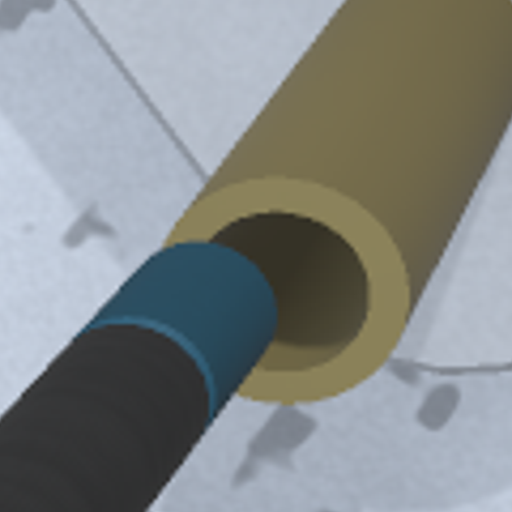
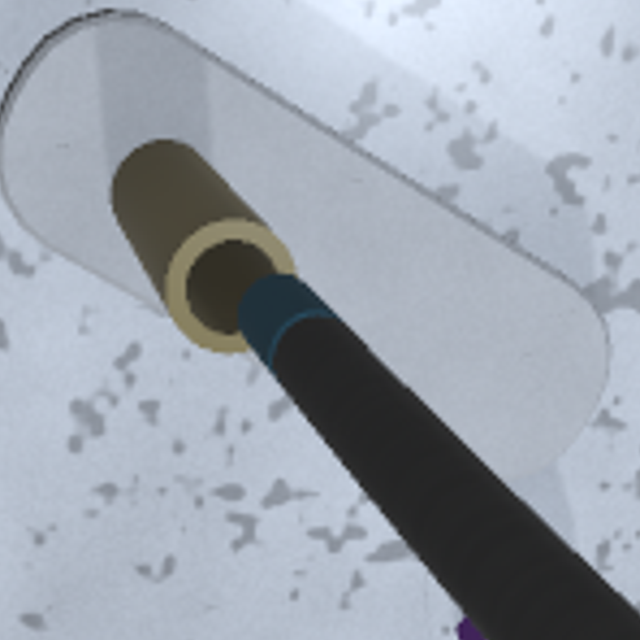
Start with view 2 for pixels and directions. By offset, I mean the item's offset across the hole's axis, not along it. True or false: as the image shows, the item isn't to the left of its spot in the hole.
True
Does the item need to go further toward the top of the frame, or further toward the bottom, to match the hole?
Further toward the top
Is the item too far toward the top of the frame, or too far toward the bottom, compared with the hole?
Too far toward the bottom
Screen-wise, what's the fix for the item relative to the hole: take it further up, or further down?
Take it further up on the screen.
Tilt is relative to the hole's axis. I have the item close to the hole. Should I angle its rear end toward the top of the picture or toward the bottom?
Top
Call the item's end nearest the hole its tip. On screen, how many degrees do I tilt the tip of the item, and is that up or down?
2°, down
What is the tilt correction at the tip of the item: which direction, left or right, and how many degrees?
Right, 2°
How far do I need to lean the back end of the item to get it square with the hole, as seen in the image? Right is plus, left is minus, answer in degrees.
-2°
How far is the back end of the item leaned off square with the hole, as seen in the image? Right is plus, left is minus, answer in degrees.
2°
